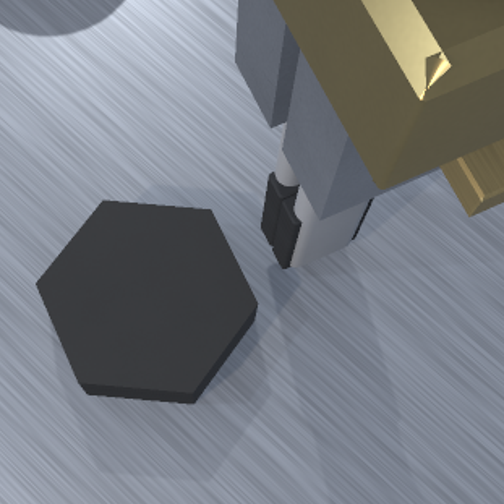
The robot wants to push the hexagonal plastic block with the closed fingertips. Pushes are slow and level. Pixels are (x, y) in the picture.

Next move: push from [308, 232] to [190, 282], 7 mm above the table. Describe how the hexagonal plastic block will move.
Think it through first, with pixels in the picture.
In the picture, it goes mostly left.
The center of mass is at [148, 302].
The push's line passes through the center of mass.
Pushing left, through the center of mass, slides it with almost no turn.
Answer: It slides along with almost no turn.
